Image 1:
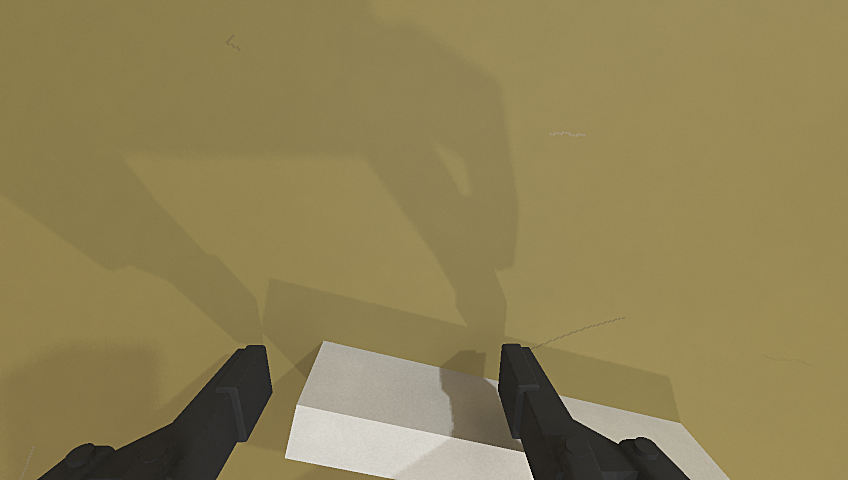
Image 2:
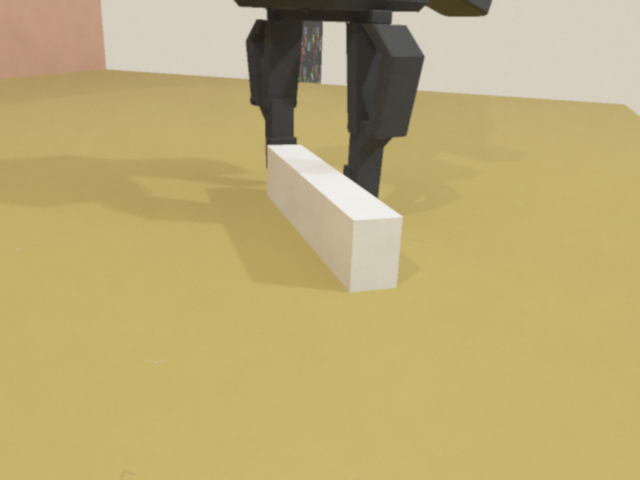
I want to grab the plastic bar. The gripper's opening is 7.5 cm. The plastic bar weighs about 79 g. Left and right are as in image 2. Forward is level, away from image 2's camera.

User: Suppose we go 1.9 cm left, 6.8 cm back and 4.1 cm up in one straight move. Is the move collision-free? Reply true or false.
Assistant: false
